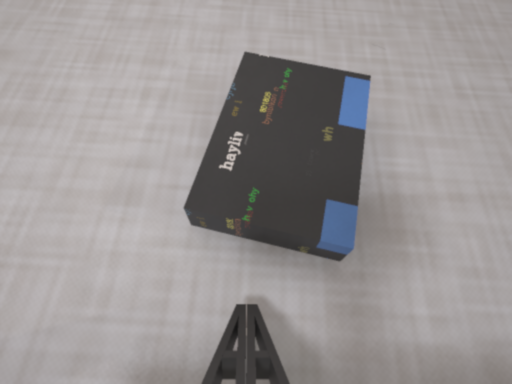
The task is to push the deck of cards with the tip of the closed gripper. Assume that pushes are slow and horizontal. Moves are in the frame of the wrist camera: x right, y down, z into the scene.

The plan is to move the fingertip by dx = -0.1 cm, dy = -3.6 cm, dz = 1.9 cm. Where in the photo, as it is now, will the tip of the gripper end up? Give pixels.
(245, 203)

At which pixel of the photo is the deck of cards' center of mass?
(287, 145)

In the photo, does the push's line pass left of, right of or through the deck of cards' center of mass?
Left of it

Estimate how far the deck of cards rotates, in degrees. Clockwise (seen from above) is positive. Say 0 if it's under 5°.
6
